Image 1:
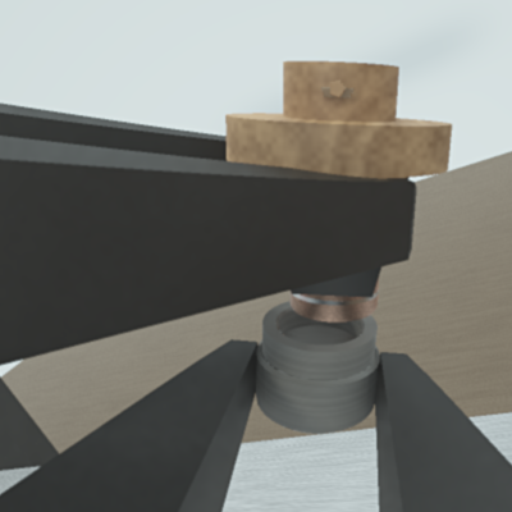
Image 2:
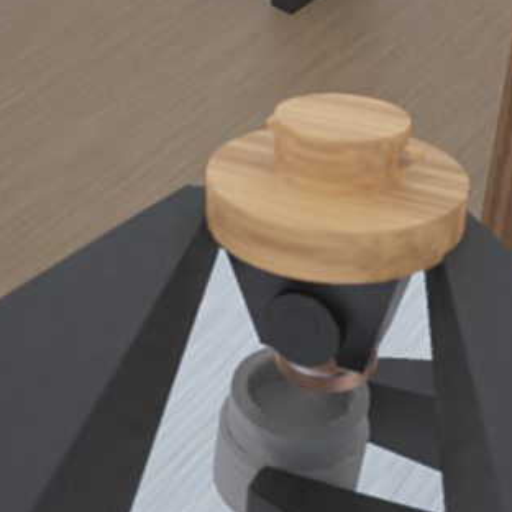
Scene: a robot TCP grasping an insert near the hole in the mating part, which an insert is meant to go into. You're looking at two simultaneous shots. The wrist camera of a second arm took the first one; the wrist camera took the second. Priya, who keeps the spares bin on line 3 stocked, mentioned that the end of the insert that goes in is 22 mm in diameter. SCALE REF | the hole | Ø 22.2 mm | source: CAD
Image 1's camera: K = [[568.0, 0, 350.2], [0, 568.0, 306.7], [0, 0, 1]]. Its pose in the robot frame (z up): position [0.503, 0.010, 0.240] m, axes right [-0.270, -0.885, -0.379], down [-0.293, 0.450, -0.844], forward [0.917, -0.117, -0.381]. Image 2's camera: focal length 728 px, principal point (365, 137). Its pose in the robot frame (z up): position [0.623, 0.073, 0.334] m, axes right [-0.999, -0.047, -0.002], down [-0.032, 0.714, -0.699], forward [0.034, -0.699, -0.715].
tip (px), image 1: (333, 306)
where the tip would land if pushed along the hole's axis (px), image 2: (321, 384)
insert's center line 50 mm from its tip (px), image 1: (340, 95)
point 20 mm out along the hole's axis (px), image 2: (315, 310)
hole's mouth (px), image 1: (320, 322)
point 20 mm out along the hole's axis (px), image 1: (324, 251)

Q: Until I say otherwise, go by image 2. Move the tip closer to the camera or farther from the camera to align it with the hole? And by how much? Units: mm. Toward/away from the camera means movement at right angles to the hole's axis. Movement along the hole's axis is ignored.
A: closer, 2.2 mm

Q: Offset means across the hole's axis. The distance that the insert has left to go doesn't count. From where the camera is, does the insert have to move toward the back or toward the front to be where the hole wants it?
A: front

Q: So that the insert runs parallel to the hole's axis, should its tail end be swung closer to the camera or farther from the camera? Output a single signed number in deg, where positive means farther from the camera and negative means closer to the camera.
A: 1

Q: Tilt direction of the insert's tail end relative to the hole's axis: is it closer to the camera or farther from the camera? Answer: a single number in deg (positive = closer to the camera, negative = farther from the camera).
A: 1
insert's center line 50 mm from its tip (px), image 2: (340, 145)
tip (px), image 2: (326, 359)
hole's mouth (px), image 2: (301, 387)
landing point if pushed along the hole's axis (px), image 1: (332, 330)

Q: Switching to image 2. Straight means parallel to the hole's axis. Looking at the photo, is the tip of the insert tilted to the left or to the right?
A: To the right.

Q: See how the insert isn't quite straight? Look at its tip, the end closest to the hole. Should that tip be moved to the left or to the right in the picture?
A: Left
